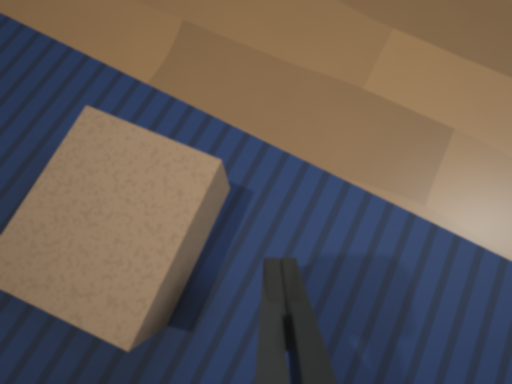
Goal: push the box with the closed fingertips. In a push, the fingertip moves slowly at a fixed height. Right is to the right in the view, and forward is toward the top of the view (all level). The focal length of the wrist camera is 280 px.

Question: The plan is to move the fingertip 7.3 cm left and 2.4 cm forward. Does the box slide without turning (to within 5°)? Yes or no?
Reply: Yes

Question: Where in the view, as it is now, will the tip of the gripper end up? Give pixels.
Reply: [101, 214]

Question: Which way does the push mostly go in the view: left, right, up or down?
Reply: left

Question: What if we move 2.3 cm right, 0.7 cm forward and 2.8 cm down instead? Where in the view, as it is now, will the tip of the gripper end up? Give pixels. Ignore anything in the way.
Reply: [320, 259]

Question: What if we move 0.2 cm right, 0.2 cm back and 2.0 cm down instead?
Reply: [280, 279]

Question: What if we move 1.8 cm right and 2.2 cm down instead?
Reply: [312, 274]

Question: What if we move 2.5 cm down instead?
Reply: [274, 274]

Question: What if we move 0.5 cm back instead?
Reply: [279, 288]
